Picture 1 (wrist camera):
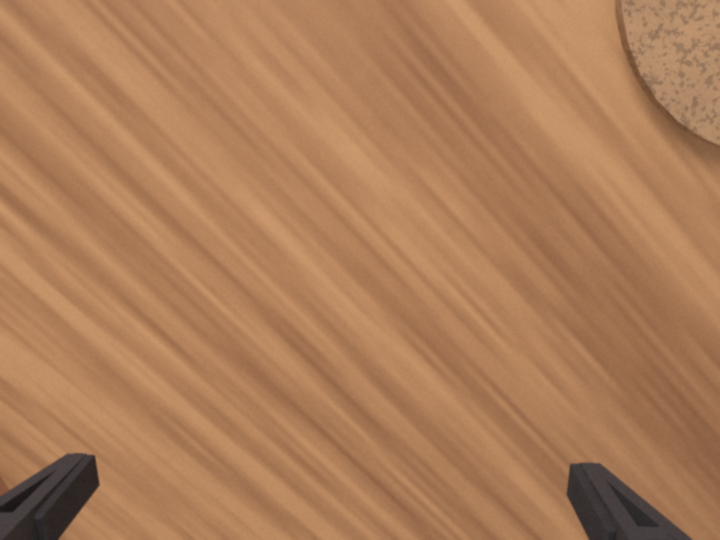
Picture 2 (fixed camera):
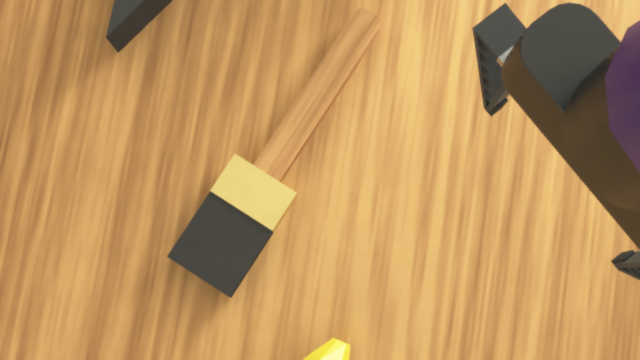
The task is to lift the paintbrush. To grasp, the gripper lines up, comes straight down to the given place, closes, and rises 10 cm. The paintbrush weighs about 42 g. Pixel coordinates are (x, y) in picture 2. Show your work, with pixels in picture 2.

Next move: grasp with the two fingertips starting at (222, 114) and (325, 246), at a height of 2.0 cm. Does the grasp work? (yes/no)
Way in: clear.
Between the pads: nothing. They close 0.7 cm short of it.
Answer: no
